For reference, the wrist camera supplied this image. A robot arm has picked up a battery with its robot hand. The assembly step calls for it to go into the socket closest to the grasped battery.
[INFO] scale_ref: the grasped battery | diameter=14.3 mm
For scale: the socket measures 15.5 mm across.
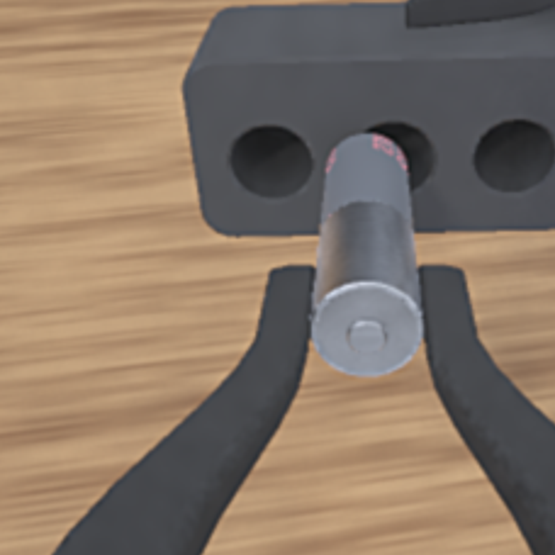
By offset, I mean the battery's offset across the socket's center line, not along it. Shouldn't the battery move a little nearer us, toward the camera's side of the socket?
No
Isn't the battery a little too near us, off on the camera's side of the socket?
Yes
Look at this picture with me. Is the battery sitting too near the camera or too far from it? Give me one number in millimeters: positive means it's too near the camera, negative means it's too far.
+2 mm
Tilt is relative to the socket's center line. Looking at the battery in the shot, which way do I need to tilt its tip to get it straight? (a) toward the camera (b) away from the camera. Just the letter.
a
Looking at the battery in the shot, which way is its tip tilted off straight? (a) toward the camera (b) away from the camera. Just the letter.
b
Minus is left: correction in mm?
5 mm
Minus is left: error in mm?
-5 mm
